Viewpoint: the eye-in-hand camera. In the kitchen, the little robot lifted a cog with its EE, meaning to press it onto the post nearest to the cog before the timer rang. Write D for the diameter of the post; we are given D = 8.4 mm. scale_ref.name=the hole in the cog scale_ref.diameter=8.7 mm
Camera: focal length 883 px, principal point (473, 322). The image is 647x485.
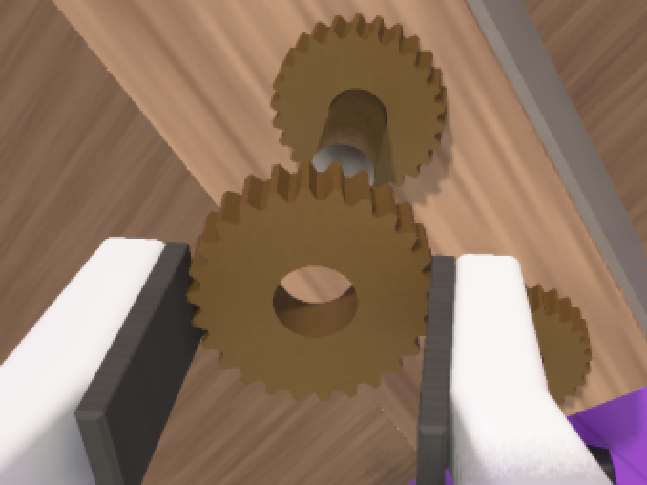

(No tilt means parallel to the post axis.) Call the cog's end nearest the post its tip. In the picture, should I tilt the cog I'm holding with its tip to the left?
No

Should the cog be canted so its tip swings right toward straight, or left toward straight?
Right

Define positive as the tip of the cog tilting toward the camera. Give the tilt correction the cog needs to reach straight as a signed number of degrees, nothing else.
7

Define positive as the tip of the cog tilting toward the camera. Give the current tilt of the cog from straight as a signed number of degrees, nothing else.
-7
